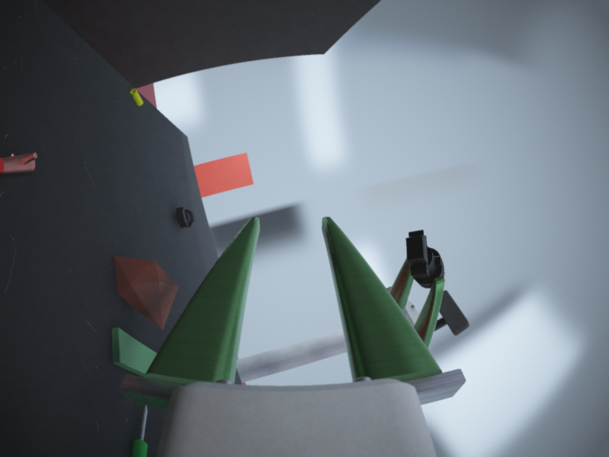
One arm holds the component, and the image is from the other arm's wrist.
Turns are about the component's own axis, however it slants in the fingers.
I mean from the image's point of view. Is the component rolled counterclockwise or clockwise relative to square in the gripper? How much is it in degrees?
clockwise, 31°

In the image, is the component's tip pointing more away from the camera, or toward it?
toward

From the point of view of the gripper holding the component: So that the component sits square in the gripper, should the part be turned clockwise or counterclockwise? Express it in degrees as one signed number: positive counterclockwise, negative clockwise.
-31

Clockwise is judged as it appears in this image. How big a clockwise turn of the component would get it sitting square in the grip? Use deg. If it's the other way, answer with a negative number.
-31
